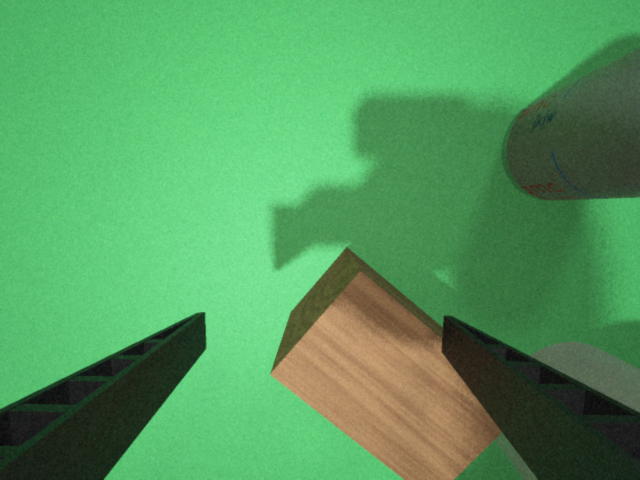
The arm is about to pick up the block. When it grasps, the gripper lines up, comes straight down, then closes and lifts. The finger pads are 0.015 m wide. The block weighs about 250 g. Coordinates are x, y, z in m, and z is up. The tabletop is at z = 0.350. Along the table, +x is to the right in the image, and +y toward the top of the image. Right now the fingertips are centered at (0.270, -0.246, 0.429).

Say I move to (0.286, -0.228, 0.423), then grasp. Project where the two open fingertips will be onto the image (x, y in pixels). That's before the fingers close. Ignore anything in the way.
(247, 283) and (475, 285)

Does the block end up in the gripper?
No
